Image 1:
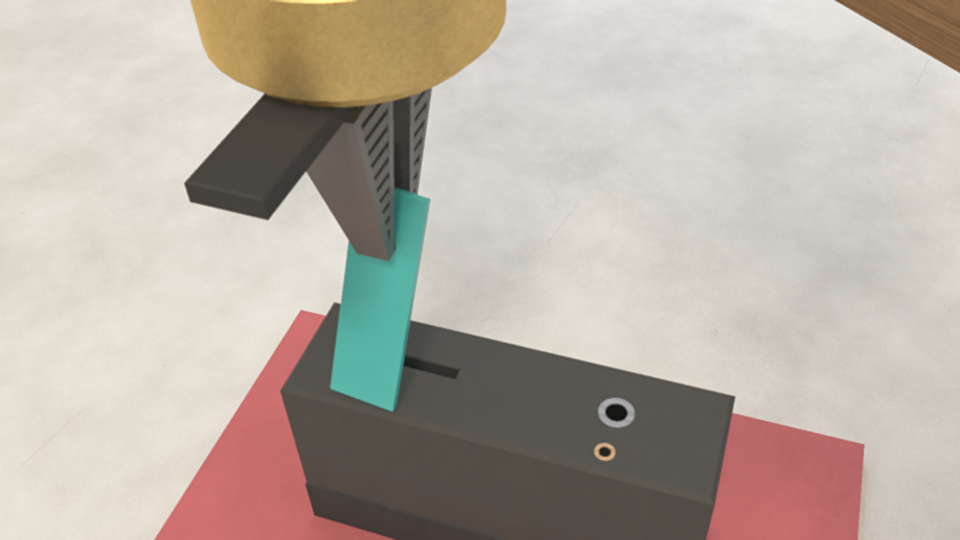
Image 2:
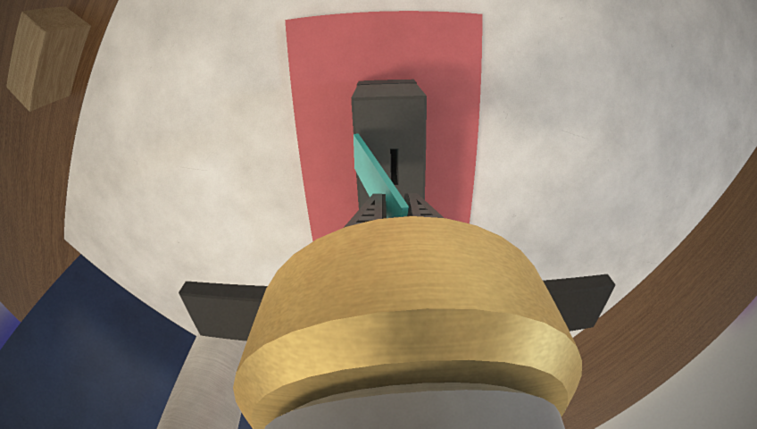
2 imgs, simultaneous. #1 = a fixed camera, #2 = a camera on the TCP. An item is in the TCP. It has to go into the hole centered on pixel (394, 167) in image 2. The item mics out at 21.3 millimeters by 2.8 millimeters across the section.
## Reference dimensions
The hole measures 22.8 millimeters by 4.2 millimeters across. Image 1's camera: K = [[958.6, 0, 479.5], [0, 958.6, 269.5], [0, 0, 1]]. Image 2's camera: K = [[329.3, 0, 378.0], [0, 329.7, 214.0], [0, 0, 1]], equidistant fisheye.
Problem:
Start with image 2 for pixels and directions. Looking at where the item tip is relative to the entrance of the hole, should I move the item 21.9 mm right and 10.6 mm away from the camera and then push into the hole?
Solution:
Not yet. Swing the item's rear end 18° left and 6° toward the camera, pivoting on its leading end. Then make that move, and guide it straight in.
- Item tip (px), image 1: [363, 398]
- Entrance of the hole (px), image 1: [424, 365]
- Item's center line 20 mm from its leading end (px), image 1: [370, 345]
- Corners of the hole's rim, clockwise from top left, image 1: [395, 352], [459, 368], [455, 378], [390, 362]
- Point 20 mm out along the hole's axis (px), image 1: [420, 324]
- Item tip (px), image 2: [356, 151]
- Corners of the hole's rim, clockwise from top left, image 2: [390, 149], [397, 148], [398, 185], [391, 185]
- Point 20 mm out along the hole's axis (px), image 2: [395, 181]
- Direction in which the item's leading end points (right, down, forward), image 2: [-0.30, -0.56, 0.77]
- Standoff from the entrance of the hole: 4.1 mm
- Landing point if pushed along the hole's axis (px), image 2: [356, 149]
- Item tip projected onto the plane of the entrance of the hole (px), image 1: [364, 406]
